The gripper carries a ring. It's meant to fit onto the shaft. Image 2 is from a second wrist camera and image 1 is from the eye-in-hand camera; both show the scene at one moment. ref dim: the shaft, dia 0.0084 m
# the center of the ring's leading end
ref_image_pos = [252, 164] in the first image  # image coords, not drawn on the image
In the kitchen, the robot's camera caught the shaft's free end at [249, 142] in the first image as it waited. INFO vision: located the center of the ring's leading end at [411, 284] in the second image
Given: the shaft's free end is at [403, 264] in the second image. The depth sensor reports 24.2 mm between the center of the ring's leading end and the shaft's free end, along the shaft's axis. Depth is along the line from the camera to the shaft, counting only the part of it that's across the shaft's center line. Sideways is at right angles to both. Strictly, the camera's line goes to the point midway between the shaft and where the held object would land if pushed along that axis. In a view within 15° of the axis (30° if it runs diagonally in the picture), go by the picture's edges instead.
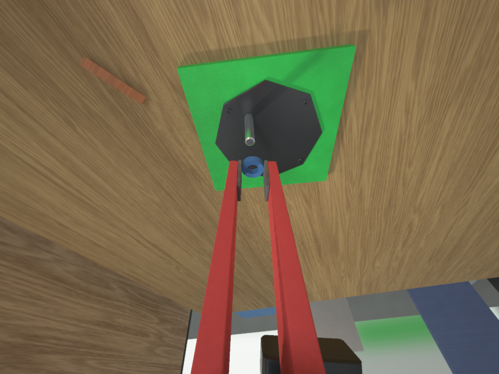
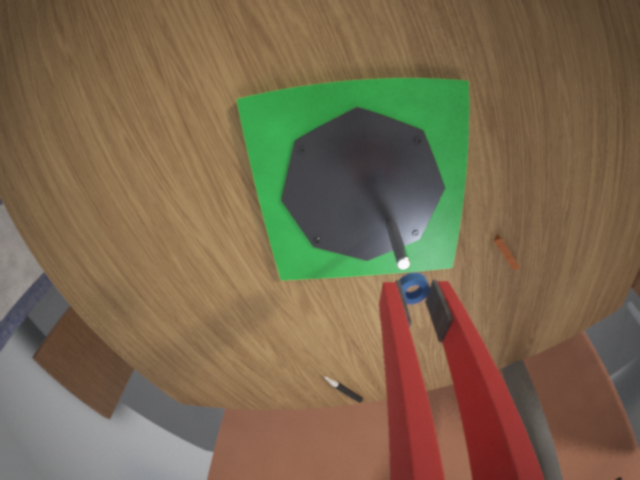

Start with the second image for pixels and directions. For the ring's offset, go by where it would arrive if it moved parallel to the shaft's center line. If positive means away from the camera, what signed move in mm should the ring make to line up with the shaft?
+5.6 mm
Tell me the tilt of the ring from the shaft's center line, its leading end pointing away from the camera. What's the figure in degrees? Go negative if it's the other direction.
0
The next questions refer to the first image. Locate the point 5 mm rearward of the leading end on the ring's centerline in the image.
[252, 168]
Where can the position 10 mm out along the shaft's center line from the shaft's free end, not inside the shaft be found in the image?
[250, 148]
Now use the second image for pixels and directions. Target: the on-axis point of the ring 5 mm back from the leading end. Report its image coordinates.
[413, 291]
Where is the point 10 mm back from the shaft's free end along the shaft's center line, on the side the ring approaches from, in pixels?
[406, 275]
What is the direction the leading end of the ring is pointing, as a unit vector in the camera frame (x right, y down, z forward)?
[0.04, -0.53, 0.85]
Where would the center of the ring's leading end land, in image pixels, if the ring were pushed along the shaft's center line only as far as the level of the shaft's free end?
[402, 257]
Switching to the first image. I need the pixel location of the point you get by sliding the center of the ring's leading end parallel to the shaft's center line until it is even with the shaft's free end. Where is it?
[251, 147]
